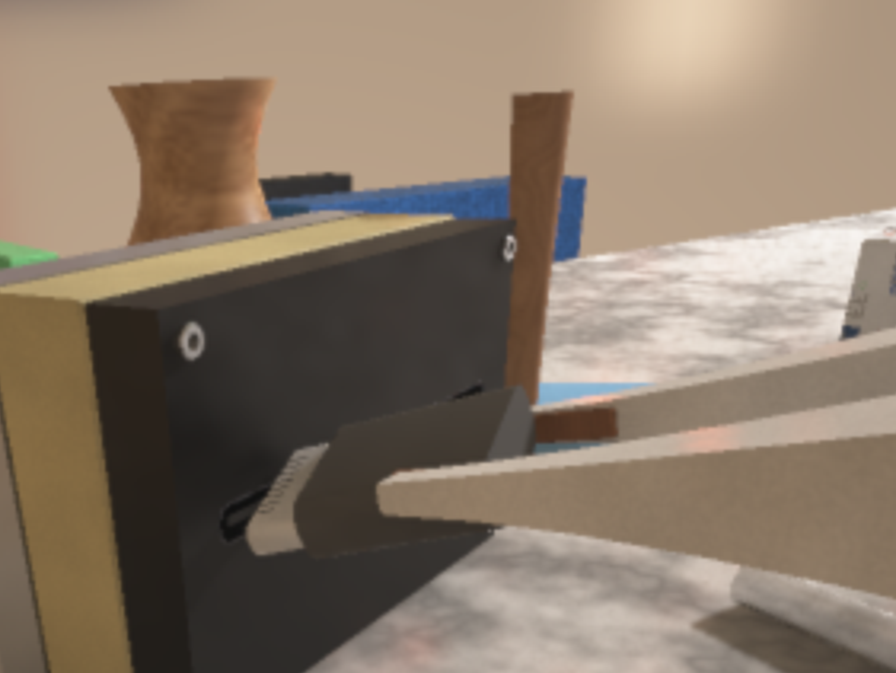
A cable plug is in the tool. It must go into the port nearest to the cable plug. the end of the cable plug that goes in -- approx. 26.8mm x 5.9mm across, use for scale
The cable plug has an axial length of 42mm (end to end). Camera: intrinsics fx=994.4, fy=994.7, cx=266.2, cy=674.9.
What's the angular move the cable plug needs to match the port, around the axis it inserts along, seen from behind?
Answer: 17 degrees clockwise
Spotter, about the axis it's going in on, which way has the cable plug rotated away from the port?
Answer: Counterclockwise
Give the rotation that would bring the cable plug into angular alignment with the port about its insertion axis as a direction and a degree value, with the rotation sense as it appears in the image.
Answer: clockwise 17 deg
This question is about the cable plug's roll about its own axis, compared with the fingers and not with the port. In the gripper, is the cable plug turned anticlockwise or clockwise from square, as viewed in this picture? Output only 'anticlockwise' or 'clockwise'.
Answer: anticlockwise
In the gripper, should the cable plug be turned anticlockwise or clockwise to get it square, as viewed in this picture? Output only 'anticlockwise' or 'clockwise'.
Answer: clockwise
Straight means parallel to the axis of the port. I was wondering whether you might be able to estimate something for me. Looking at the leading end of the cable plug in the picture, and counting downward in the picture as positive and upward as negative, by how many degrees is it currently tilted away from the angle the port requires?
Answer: +20°
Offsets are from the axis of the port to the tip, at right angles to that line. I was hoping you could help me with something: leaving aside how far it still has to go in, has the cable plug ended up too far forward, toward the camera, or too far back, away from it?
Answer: forward
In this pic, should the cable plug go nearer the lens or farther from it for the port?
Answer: Farther
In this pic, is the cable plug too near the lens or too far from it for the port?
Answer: Too near
